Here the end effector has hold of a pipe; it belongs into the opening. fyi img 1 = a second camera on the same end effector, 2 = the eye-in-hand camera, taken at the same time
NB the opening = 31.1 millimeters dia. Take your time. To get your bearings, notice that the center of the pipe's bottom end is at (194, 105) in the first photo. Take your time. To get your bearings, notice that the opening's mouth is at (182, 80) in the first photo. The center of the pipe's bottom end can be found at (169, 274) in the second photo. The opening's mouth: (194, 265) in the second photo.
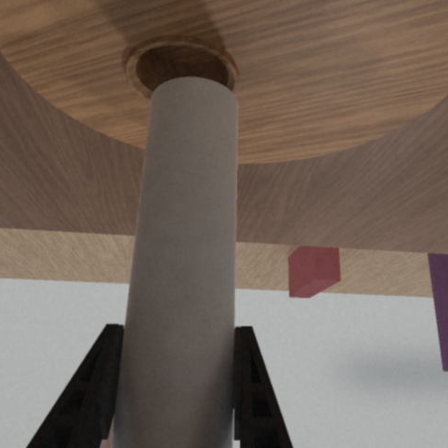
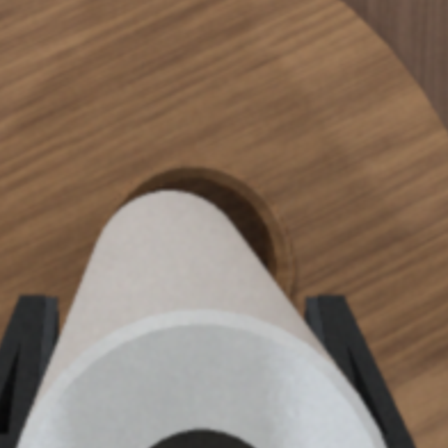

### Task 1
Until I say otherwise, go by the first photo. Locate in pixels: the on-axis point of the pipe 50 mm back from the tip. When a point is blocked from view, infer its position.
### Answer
(185, 253)
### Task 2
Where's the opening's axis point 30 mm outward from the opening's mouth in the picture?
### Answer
(175, 161)
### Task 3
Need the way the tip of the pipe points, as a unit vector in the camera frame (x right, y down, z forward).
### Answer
[0.01, -0.90, 0.43]
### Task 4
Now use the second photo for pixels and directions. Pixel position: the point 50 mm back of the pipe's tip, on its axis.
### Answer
(176, 326)
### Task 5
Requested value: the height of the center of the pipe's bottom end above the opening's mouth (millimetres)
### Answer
10 mm
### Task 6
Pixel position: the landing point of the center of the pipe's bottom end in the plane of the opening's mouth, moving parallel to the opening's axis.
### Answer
(168, 271)
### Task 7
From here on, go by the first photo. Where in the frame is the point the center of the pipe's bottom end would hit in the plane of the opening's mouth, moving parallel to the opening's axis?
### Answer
(196, 78)
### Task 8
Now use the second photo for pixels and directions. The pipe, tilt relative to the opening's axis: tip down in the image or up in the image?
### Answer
Up
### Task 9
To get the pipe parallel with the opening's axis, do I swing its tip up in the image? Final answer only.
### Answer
No
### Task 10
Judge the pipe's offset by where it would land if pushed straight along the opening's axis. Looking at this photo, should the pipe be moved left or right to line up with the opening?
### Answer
It should be moved right.
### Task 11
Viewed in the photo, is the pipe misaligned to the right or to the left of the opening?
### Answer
Left
